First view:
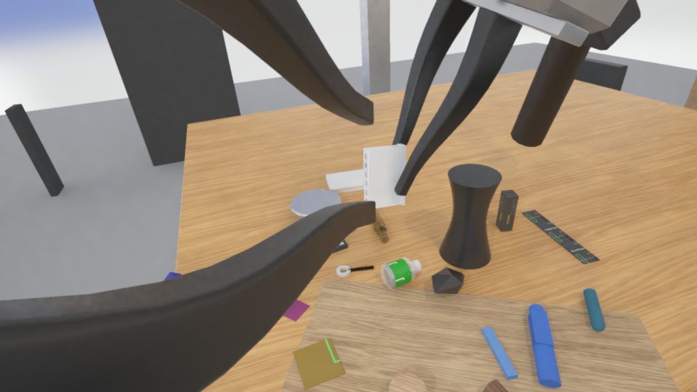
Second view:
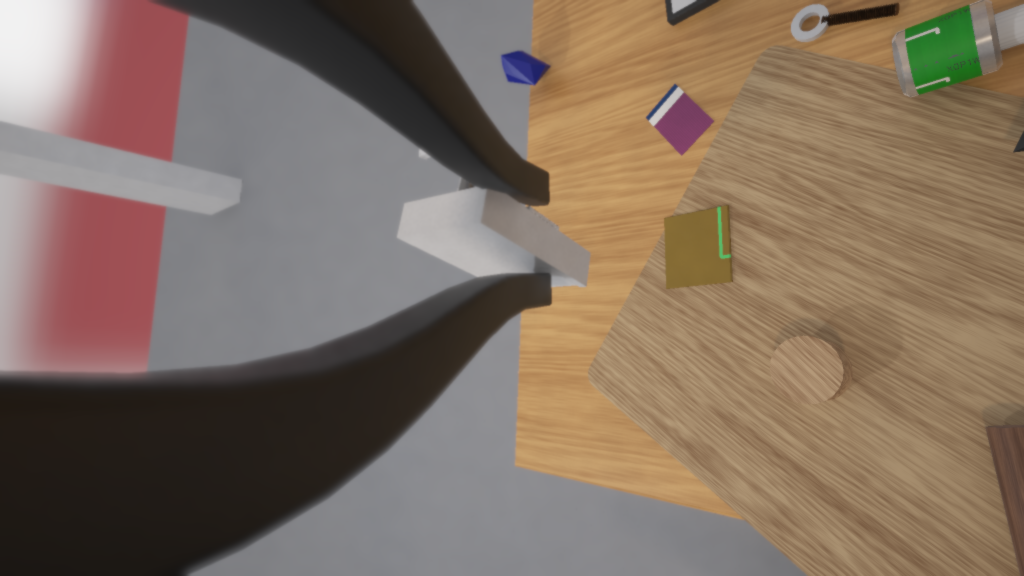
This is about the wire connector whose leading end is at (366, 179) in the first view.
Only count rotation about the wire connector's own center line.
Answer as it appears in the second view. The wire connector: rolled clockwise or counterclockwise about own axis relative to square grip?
clockwise
